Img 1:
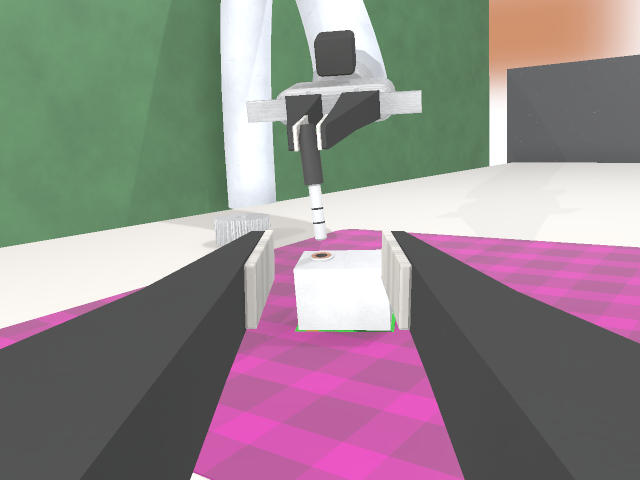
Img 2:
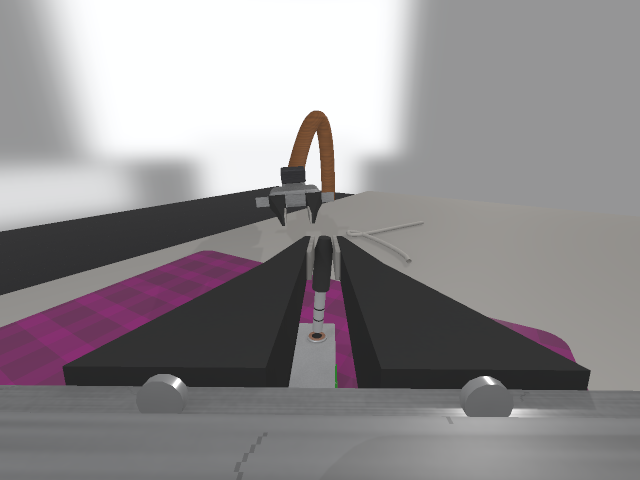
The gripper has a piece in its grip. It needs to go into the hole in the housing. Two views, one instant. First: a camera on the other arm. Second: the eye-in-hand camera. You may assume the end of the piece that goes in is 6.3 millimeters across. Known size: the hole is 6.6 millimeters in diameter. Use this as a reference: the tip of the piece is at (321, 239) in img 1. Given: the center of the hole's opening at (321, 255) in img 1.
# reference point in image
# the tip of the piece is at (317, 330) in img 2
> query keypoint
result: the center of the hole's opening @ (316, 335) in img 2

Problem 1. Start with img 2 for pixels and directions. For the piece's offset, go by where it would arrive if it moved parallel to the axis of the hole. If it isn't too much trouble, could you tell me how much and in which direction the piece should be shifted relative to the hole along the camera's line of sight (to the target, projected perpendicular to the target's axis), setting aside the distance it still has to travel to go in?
6 mm away from the camera
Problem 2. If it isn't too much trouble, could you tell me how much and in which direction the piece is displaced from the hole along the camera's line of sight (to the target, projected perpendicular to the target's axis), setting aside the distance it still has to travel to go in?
6 mm toward the camera
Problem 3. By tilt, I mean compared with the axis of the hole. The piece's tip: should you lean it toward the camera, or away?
toward
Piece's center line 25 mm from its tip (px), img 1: (315, 193)
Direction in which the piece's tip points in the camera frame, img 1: [0.12, 0.98, 0.16]
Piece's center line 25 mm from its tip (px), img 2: (320, 295)
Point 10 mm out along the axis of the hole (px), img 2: (316, 321)
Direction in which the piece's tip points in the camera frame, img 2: [-0.07, 0.94, 0.34]
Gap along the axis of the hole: 7 mm
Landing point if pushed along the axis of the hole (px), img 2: (317, 340)
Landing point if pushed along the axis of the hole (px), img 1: (322, 252)
